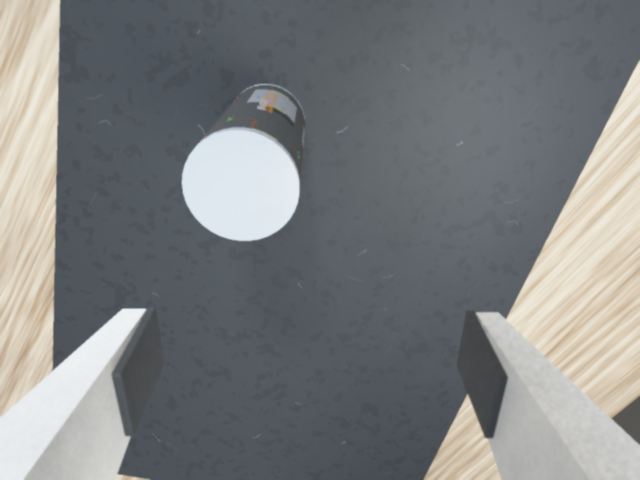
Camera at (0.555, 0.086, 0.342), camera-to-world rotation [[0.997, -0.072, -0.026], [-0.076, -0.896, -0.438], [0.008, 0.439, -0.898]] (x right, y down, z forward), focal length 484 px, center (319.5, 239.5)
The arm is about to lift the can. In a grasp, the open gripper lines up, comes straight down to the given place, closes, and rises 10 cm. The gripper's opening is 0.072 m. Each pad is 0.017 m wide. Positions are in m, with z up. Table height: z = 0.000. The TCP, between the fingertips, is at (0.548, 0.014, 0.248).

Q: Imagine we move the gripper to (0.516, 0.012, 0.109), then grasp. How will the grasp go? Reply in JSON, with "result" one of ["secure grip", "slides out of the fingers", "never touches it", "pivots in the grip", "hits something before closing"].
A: {"result": "secure grip"}

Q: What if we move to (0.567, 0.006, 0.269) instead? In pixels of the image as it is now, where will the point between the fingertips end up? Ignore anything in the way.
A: (406, 425)
